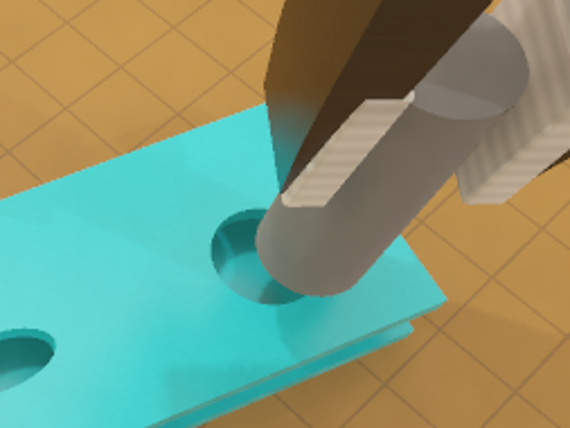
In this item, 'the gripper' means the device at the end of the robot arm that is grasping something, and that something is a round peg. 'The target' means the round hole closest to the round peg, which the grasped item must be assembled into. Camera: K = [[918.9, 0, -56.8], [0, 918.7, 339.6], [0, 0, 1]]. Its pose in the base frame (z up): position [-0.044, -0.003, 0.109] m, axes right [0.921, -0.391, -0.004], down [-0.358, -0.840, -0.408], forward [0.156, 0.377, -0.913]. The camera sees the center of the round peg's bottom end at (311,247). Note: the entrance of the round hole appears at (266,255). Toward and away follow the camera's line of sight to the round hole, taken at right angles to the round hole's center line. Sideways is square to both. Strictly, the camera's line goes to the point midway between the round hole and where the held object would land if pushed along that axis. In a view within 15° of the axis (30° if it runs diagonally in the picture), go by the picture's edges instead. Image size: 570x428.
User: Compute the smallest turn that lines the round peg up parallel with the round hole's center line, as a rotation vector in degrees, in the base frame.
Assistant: [0, 0, 0]
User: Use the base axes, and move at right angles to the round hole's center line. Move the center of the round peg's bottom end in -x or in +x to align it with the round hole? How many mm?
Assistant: 3 mm -x
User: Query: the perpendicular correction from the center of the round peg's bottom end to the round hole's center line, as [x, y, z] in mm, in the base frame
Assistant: [-3.3, 3.7, 0.0]
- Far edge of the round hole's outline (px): (292,217)
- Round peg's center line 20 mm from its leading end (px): (367,171)
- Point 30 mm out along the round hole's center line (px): (340,139)
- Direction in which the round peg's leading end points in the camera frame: [0.00, 0.40, 0.91]
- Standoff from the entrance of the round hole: 6 mm
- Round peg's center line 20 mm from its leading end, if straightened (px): (367,170)
